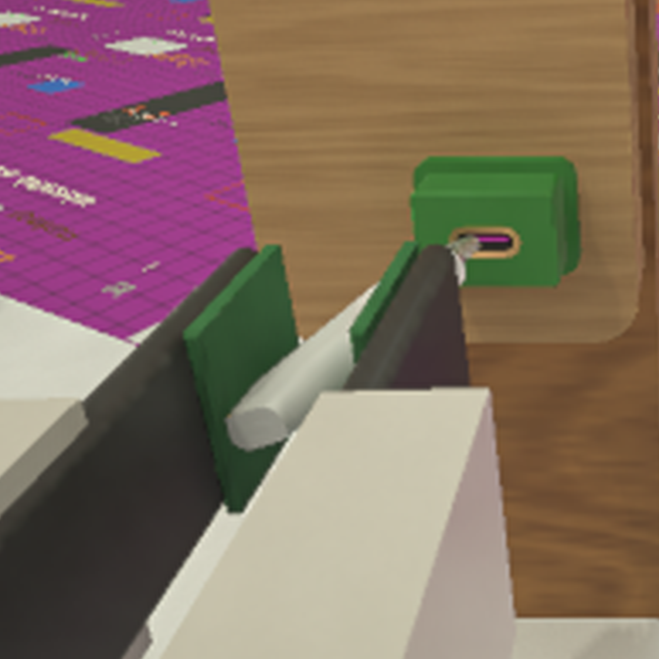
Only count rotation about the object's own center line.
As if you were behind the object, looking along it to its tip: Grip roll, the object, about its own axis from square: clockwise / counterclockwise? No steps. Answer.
counterclockwise
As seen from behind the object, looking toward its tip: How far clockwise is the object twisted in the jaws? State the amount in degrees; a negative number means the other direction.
-27
